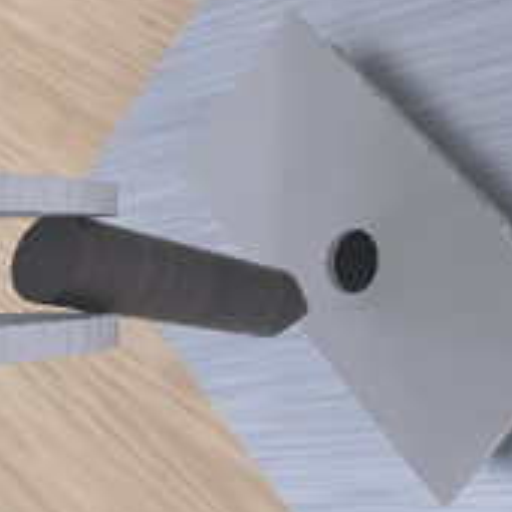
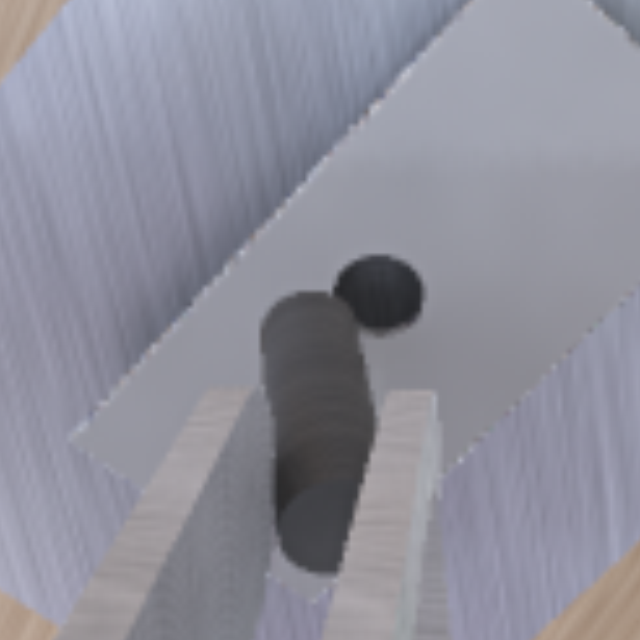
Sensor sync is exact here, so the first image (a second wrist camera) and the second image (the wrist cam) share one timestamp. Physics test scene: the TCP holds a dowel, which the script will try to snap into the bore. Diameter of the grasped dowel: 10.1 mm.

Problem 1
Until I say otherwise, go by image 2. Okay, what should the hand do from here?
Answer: Tilt the dowel's back end 10 deg left and 2 deg to the near side, pivoting on its tip. Shift the dowel 8.0 mm right and 1.5 mm to the far side. Then guide it straight in.
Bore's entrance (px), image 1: [351, 261]
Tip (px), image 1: [301, 309]
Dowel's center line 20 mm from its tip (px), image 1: [186, 285]
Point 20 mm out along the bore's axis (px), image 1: [241, 253]
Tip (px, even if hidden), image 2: [304, 302]
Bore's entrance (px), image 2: [379, 296]
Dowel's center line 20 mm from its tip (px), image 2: [320, 409]
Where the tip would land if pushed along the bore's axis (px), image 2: [310, 275]
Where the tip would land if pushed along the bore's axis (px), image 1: [335, 309]
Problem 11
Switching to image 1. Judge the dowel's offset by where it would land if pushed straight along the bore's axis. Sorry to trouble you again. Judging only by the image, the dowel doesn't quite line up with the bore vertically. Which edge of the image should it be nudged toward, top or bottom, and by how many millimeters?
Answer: Top, 7.7 mm
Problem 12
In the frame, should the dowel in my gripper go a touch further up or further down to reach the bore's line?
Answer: up
